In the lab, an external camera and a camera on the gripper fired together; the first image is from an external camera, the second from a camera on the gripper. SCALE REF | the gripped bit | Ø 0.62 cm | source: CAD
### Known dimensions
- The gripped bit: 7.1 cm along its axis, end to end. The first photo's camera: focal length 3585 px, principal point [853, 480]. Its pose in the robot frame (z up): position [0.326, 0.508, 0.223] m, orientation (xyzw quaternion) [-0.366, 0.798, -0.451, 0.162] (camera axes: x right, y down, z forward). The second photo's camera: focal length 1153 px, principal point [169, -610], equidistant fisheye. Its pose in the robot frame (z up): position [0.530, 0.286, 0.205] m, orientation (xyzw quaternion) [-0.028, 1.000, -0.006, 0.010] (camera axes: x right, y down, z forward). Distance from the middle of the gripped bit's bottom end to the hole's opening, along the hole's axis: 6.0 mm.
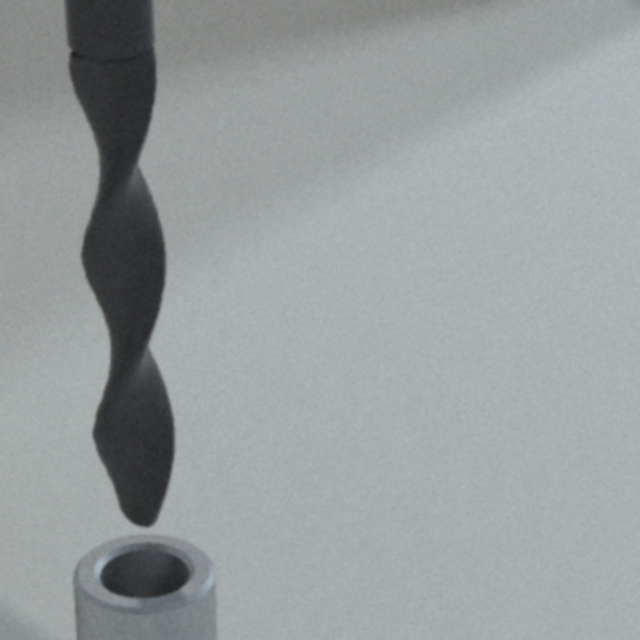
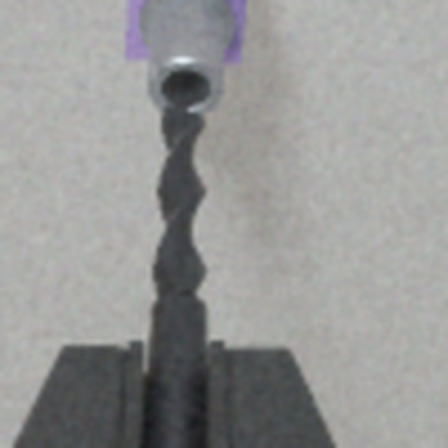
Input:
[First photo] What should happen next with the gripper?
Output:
It's lined up and straight, so guide it straight in.
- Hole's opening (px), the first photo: [144, 570]
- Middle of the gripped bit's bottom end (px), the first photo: [138, 506]
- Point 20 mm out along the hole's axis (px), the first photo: [135, 349]
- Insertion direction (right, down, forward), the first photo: [-0.07, 0.84, 0.54]
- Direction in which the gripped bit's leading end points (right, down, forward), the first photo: [-0.06, 0.84, 0.54]
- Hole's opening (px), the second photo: [185, 90]
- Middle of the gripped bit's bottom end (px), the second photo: [184, 114]
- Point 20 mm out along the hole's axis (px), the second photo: [184, 173]
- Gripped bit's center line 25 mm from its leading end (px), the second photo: [181, 229]
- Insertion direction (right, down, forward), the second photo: [0.02, 0.01, 1.00]
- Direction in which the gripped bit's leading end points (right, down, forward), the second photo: [0.03, 0.00, 1.00]
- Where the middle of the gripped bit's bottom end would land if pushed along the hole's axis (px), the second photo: [184, 91]
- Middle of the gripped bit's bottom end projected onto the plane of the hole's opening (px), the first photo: [140, 570]

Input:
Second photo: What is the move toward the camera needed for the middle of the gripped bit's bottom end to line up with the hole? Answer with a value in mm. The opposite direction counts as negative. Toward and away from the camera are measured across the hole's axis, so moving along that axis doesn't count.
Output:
0

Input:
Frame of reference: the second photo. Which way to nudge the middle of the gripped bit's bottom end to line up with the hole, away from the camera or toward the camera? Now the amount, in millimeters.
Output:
0 mm
